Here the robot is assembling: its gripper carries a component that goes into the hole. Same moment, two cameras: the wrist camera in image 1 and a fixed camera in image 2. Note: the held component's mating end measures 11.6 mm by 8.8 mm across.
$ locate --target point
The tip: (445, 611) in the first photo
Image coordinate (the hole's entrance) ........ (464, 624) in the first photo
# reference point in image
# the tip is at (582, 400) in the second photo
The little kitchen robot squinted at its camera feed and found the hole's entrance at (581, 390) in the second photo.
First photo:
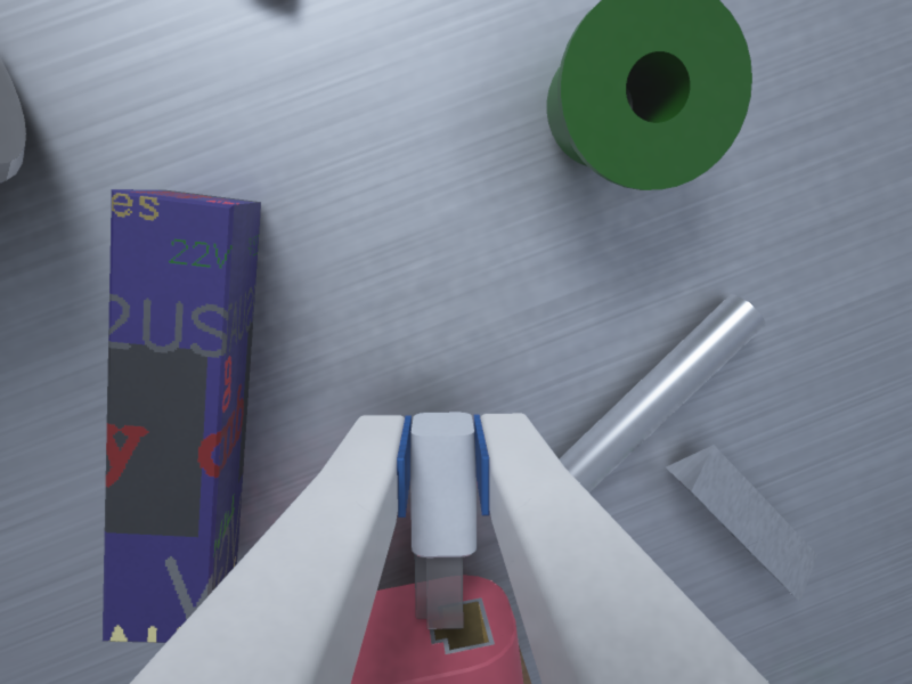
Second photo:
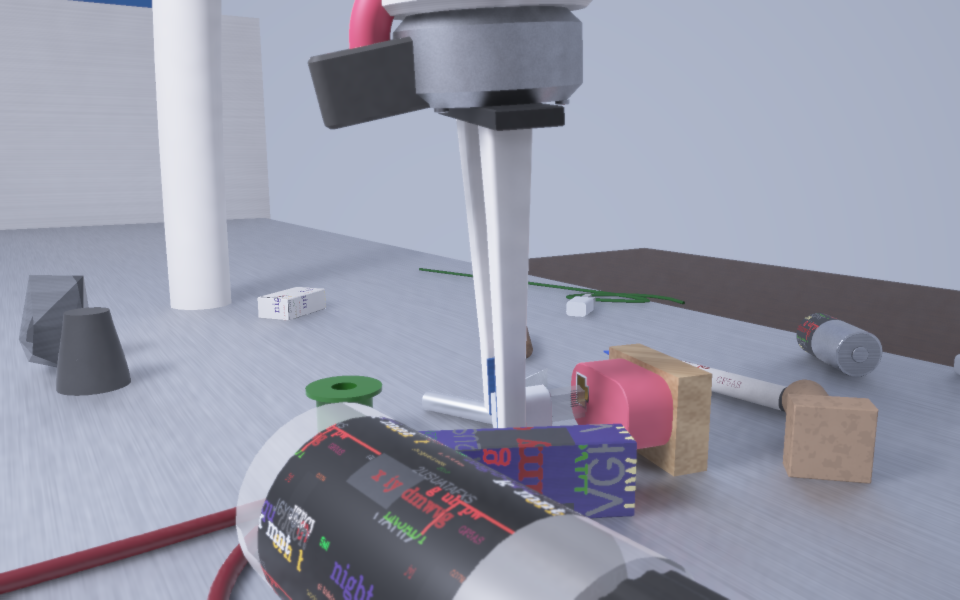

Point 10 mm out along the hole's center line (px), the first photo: (457, 577)
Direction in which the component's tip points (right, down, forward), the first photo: [0.01, 0.99, 0.15]
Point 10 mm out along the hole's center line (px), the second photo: (559, 392)
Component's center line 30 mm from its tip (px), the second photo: (512, 411)
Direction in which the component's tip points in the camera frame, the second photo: [0.97, -0.12, 0.20]
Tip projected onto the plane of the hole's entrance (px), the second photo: (584, 400)
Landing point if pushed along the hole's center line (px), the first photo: (445, 616)
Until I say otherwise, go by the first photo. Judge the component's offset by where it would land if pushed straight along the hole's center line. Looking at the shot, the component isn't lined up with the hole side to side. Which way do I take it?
Right
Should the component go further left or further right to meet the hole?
right
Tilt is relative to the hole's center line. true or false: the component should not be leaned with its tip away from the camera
false
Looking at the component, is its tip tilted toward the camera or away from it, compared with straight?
toward
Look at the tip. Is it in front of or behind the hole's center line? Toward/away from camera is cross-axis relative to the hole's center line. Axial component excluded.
Behind
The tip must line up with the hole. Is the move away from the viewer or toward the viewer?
Toward
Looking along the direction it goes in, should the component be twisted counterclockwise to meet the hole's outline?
Yes.
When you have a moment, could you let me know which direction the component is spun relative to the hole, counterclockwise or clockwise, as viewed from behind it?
Clockwise
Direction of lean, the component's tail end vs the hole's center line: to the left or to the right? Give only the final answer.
Right
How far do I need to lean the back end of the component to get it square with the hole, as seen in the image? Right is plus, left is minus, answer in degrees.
-8°
